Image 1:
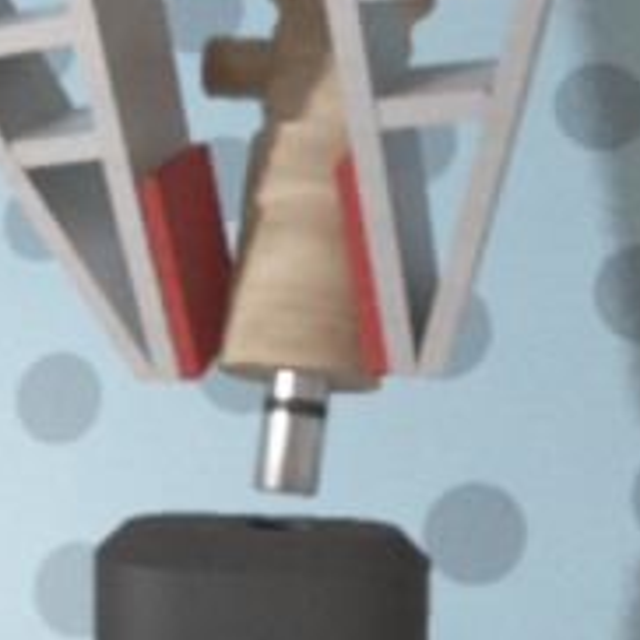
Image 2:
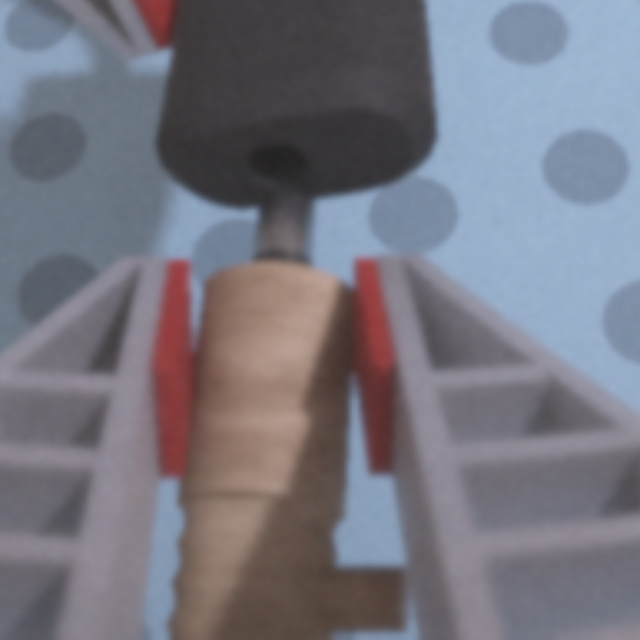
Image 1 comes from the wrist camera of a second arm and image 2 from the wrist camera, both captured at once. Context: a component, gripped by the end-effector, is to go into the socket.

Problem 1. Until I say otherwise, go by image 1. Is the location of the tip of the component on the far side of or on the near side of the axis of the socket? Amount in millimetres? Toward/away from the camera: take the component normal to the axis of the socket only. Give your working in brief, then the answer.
Image 1: tip at (284, 493), socket at (283, 524)
Image 2: tip at (287, 203), socket at (278, 166)
Let g be the gap along the axis, d the offset away from image 1's camera, and s the offset to the right in image 1
s ≈ 0.0 mm
In image 1 it looks 2.2 mm out along the axis: 0.99 g + 0.15 d = 2.2
In image 2 it looks 2.9 mm out along the axis: 0.74 g + 0.62 d + 0.26 s = 2.9
Solving: g = 1.8 mm, d = 2.5 mm
So: Far side, 2.5 mm
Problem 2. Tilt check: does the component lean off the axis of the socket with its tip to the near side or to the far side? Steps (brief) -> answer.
If it were straight, the component would be seen about 83° from end-on
It's seen about 93° from end-on
Its tail end leans 93 - 83 = 10° to the far side, so its tip points to the near side
So: Near side
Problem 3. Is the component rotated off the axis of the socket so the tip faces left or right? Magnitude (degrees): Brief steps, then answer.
Tip at (284, 493)
20 mm back along its center line: (319, 218)
If it were straight, that would be at (291, 207)
The difference has a component of 29.4 px right
At about 14.03 px/mm, that's 29.4 / 14.03 = 2.1 mm
Its tail end leans asin(2.1 / 20) = 6° that way, so its tip points left
So: Left, 6°
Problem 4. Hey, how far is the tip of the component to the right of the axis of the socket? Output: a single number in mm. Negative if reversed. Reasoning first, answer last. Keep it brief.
Tip at (284, 493), socket at (283, 524)
Gap along the axis ≈ 1.8 mm
Pushed straight in, it lands at (284, 519)
Its miss has a component of 0.7 px right
Scale that way ≈ 14.5 px/mm
Offset = 0.7 / 14.5 = 0.0 mm
So: 0.0
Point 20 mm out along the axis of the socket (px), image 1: (289, 230)
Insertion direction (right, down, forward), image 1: [-0.02, 1.00, -0.01]
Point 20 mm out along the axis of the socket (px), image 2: (265, 380)
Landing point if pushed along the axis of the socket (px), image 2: (288, 186)
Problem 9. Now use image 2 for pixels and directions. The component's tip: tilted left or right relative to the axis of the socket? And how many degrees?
Right, 2°
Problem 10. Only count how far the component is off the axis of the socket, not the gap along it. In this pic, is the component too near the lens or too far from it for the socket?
Too far
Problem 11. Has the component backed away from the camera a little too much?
Yes
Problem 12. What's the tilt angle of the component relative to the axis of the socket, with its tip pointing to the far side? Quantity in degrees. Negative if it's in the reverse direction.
-11
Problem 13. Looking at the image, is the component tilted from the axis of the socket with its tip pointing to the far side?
No
